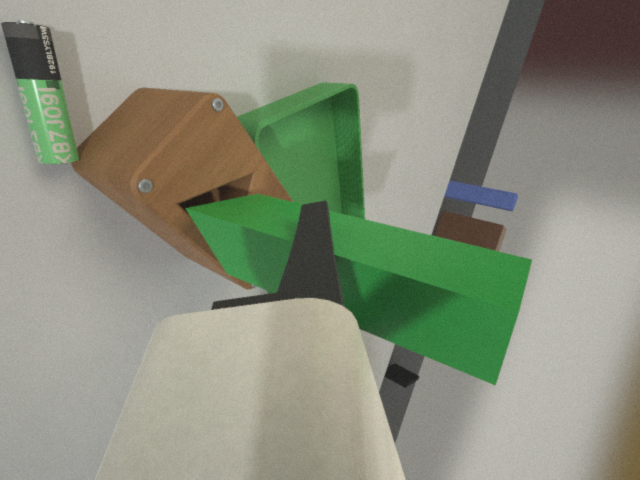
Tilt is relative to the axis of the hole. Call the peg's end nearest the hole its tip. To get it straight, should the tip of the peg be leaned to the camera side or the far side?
Lean it 4° to the far side.

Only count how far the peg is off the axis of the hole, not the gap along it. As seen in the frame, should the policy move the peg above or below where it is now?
Above

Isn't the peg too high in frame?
No

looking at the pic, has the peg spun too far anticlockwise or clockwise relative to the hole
clockwise

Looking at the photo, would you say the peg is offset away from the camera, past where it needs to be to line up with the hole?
No

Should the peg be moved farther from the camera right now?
Yes

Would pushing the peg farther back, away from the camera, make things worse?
No

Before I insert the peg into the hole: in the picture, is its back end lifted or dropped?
Lifted

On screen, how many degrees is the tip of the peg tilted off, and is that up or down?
3°, down
